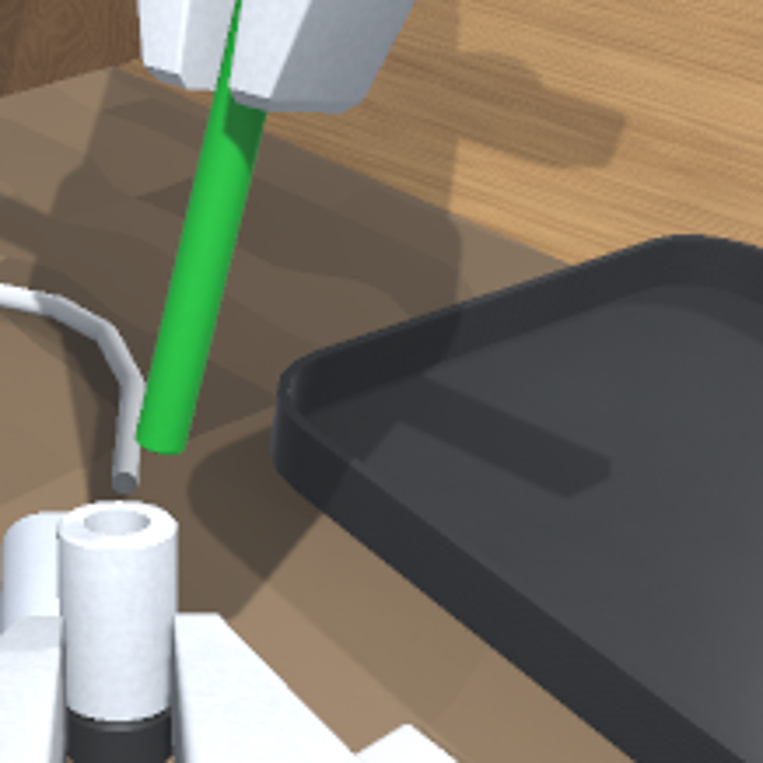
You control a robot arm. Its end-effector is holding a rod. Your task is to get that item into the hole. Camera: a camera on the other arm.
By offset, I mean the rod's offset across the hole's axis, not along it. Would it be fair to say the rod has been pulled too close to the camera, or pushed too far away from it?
pushed
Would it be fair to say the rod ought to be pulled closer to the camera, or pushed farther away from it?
pulled
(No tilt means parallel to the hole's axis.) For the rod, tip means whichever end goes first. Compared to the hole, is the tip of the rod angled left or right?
Left.
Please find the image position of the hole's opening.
(116, 522)
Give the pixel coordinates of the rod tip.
(159, 445)
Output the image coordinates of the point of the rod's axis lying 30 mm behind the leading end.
(232, 138)
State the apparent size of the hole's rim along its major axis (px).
67 px
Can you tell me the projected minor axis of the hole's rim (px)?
26 px
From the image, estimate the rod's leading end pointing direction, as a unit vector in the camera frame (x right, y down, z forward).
[-0.21, 0.92, 0.34]
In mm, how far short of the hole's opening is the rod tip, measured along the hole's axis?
6.3 mm
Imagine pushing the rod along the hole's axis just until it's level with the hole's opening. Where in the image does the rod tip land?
(159, 506)
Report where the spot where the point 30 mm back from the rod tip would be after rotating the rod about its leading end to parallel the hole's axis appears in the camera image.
(157, 129)
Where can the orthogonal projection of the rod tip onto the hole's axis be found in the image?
(115, 459)
